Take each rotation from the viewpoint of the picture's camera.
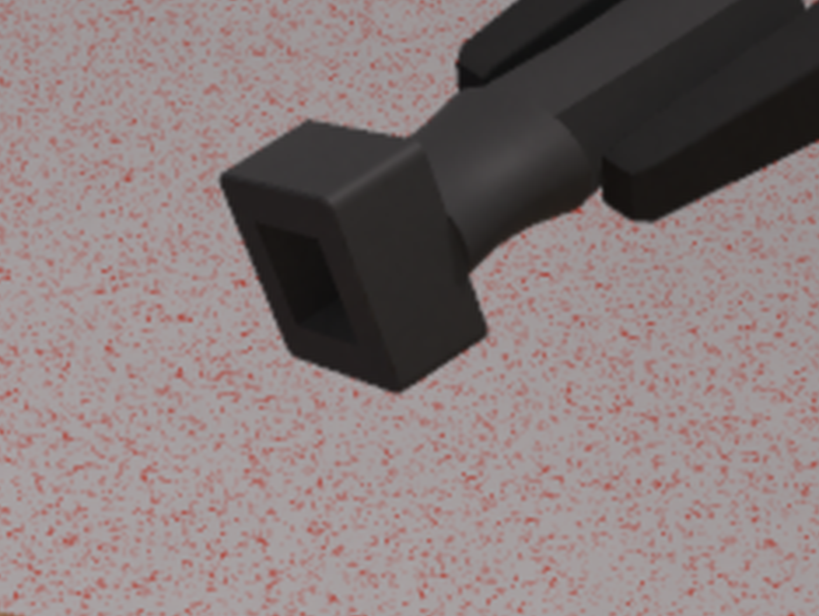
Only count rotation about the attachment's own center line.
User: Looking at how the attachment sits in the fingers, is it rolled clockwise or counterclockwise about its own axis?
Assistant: Counterclockwise

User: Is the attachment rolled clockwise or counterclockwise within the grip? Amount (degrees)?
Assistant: Counterclockwise, 23°
